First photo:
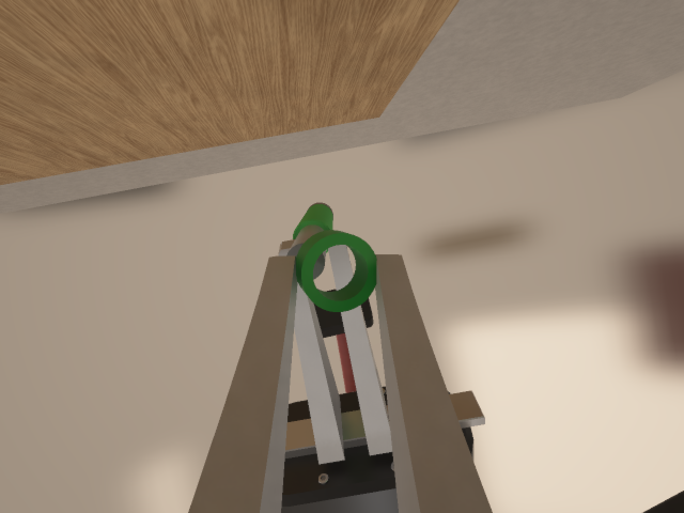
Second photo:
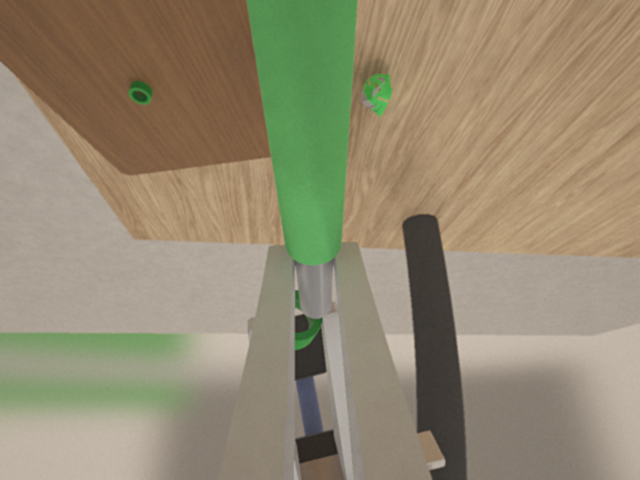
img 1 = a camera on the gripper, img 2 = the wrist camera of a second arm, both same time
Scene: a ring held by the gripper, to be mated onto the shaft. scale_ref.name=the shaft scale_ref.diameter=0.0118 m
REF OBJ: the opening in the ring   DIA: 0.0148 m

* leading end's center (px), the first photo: (330, 266)
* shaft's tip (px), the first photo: (305, 262)
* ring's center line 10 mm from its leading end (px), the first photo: (340, 272)
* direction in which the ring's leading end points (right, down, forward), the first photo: [-0.28, -0.15, 0.95]
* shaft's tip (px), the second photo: (316, 303)
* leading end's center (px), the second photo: (296, 314)
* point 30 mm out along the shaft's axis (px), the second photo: (317, 333)
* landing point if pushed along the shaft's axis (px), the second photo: (295, 307)
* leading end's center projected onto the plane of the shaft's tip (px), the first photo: (331, 261)
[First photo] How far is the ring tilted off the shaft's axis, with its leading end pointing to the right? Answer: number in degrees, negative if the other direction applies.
-15
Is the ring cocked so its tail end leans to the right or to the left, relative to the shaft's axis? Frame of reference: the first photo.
right
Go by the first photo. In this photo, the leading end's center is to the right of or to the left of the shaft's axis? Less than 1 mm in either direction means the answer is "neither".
right
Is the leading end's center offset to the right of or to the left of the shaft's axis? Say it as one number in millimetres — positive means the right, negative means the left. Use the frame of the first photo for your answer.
7.7
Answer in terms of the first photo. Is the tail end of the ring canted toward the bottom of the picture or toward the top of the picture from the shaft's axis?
up
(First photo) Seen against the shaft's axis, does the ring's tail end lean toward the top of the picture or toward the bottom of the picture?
up
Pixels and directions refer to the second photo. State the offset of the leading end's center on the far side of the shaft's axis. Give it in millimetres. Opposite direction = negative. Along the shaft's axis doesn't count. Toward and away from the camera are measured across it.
-0.7
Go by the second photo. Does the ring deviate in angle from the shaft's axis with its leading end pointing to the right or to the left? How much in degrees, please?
right, 15°
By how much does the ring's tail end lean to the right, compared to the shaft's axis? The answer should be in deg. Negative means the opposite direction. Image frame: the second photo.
-15
